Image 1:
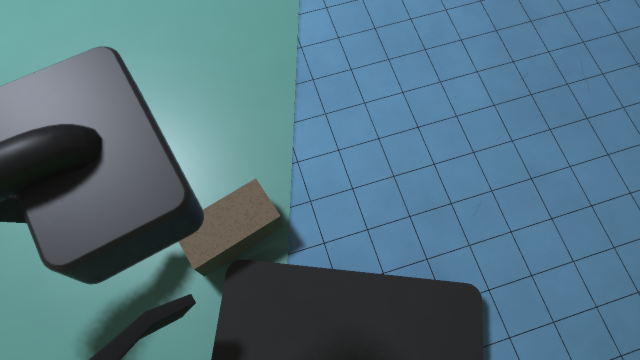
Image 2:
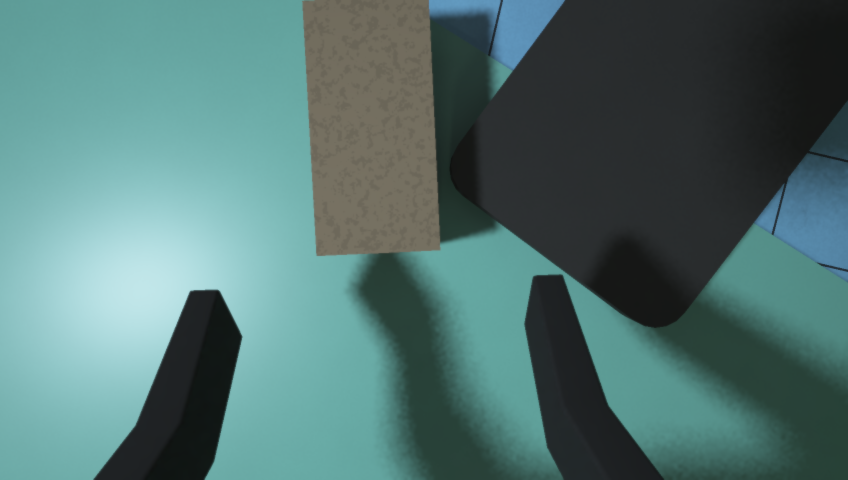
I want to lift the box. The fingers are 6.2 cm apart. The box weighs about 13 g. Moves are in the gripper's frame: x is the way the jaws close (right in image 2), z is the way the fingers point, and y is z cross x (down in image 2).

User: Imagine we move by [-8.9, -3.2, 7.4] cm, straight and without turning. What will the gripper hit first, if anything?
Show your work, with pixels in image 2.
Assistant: Path of the gripper's tip: [379, 308] to [30, 14]
Height above the table: 4.7 cm to 1.7 cm
After 5.0 cm, a finger hits the box at [377, 191].
Answer: The box
